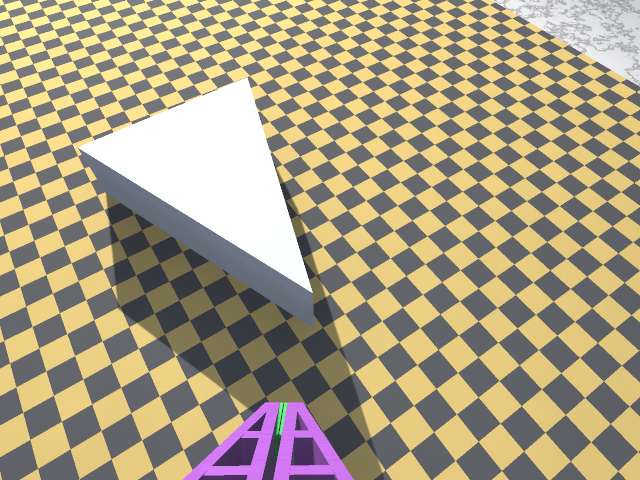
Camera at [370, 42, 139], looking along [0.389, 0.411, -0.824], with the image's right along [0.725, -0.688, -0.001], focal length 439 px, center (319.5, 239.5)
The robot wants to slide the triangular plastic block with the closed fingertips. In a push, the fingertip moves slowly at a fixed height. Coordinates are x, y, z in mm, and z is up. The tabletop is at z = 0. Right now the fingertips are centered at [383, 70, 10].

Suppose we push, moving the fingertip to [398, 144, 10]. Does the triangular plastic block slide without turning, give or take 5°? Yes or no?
Yes
